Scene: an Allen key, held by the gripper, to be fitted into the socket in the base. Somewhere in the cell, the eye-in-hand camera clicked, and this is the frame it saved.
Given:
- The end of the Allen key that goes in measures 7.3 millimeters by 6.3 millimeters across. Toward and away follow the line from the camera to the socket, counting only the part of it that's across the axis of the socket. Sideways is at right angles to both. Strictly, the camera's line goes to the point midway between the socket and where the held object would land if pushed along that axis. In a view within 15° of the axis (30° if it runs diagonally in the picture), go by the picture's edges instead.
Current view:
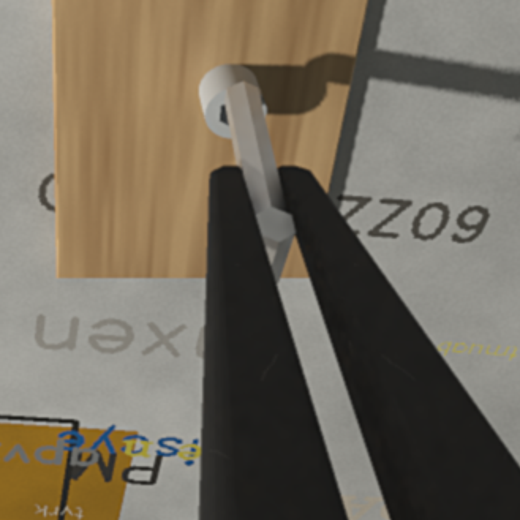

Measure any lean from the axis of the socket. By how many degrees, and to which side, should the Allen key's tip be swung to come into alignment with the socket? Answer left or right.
4 degrees, left

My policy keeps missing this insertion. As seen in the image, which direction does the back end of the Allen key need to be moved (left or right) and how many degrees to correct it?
Right, 4 degrees

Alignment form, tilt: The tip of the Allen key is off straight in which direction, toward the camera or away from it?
The tip is off straight by 13° toward the camera.

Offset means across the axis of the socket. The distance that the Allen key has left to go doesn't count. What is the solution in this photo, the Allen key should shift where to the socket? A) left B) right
A

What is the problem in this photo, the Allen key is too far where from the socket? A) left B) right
B

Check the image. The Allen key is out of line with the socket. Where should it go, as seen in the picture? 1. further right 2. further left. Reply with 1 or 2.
2

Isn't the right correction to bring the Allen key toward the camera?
No
